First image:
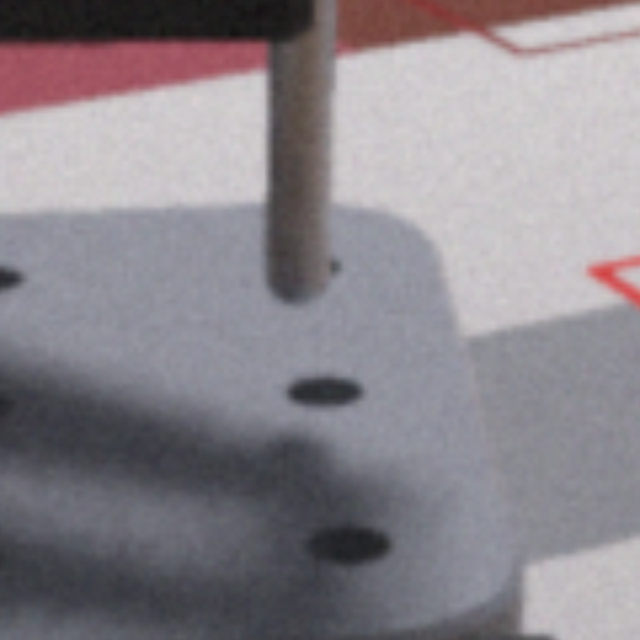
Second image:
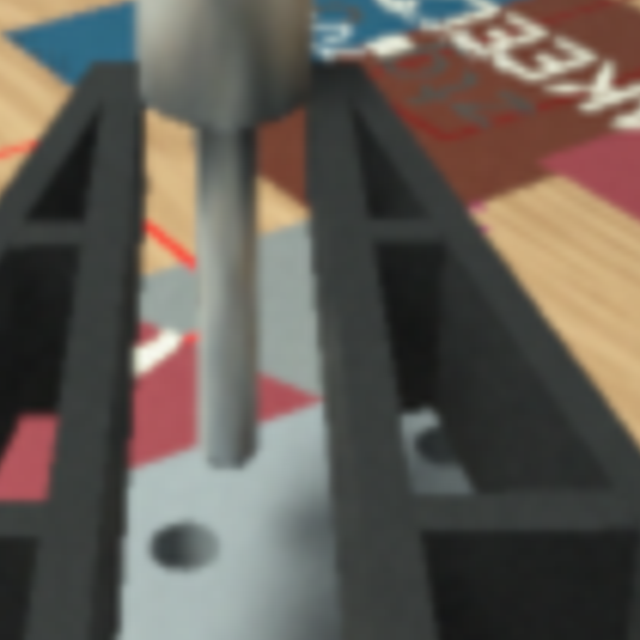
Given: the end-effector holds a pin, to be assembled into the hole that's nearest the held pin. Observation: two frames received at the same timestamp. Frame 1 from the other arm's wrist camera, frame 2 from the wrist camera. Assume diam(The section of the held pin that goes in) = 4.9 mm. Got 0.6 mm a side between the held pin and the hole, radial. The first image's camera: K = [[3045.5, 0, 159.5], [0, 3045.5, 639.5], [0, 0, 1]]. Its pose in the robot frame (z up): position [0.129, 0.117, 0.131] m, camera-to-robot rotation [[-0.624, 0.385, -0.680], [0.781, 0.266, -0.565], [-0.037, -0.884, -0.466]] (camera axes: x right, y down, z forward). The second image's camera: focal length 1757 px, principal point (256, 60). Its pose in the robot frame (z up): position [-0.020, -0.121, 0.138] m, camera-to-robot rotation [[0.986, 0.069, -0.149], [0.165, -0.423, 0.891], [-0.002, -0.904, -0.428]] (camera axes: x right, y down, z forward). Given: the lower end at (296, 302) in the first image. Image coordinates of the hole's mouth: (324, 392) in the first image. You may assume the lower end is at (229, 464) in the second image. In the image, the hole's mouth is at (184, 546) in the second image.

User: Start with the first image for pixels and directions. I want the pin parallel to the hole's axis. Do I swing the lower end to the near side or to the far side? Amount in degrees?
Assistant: near side, 1 degree
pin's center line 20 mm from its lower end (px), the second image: (227, 247)
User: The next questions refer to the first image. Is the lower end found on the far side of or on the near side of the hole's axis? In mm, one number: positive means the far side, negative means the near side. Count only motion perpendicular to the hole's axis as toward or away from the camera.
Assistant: -3
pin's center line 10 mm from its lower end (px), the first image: (299, 174)
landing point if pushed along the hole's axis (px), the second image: (230, 548)
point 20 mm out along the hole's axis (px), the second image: (179, 345)
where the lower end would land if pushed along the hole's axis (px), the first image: (298, 409)
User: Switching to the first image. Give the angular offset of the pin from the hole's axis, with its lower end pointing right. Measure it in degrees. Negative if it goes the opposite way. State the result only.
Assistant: -2
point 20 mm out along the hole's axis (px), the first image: (321, 140)
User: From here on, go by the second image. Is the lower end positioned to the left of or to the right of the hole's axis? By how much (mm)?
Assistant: right, 4 mm
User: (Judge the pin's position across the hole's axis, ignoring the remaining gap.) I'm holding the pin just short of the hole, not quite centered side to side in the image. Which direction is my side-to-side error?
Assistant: Rightward.
